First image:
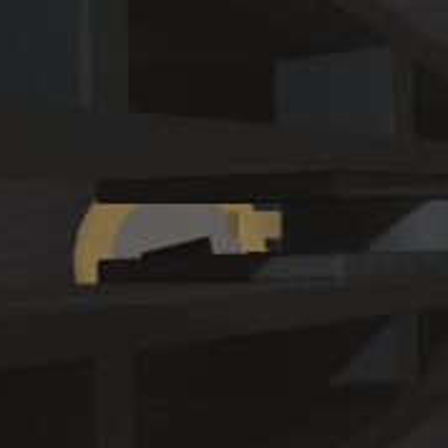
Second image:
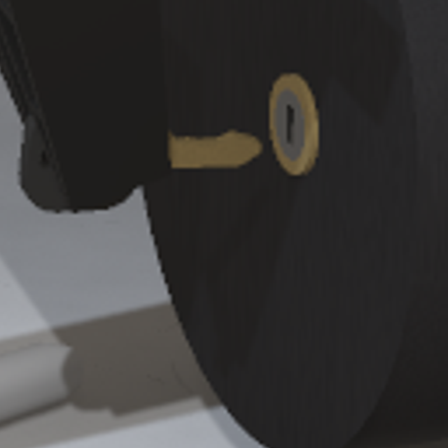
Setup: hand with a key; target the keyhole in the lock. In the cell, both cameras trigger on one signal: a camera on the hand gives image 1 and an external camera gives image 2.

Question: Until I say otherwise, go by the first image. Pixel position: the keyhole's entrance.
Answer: (178, 258)
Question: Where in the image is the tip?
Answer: (237, 224)
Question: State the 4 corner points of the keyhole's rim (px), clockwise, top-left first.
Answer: (140, 253), (209, 235), (215, 263), (146, 281)
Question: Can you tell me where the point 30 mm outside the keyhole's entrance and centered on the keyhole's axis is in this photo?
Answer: (378, 259)
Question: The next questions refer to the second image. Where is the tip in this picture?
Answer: (257, 145)
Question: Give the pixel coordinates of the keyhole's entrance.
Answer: (290, 124)
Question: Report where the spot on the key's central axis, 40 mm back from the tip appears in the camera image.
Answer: (33, 154)
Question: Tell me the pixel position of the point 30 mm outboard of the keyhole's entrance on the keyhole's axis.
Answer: (125, 139)
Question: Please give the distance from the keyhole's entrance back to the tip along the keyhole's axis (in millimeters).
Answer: 7.1 mm
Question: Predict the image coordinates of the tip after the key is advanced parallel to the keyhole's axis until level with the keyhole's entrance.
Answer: (295, 141)
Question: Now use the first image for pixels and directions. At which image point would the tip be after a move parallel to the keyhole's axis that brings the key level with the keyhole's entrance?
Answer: (196, 225)
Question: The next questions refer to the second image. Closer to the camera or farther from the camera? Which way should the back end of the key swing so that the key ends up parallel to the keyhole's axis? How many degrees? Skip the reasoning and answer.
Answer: farther, 1°
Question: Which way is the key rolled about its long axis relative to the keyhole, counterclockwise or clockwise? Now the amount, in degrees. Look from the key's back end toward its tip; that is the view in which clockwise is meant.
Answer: clockwise, 12°
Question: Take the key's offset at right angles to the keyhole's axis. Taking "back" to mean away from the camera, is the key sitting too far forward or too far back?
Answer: too far forward
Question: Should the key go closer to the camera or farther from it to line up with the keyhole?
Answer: Farther
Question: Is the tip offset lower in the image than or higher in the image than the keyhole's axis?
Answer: lower
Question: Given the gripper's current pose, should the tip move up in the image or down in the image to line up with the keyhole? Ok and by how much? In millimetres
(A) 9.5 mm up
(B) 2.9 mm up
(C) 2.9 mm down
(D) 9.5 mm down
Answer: B
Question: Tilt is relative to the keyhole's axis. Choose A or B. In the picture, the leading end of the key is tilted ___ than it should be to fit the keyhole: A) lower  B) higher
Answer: A
